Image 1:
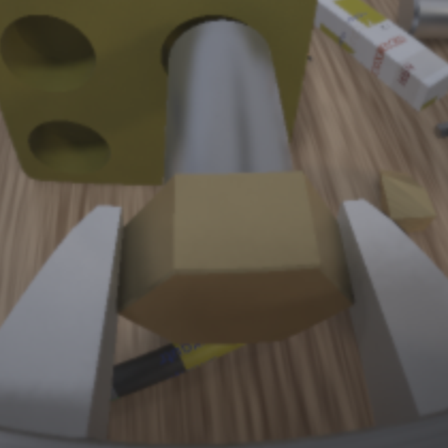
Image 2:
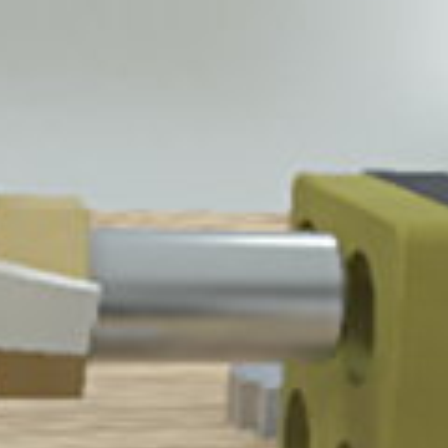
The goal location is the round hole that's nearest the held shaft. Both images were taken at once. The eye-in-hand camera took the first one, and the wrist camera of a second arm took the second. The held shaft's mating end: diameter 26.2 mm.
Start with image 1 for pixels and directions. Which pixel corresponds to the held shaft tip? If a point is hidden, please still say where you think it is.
(219, 57)
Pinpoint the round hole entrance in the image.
(212, 57)
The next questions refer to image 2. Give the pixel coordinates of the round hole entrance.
(356, 318)
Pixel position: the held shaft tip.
(334, 298)
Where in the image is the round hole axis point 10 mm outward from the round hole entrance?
(308, 317)
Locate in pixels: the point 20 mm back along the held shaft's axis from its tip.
(236, 297)
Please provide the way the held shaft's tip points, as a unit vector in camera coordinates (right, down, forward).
[0.97, 0.01, 0.25]
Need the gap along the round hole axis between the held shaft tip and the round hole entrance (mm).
5.2
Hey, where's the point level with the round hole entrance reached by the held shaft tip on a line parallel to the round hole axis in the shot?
(360, 298)
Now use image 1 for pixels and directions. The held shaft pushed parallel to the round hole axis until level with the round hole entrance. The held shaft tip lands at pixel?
(218, 44)
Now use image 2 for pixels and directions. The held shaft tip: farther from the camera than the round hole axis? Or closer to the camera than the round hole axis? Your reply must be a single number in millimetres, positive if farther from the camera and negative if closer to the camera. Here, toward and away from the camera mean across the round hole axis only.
-2.4
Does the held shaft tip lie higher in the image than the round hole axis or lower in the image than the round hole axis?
higher
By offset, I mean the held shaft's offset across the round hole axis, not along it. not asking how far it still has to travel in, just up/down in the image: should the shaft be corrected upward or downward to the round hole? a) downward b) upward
a
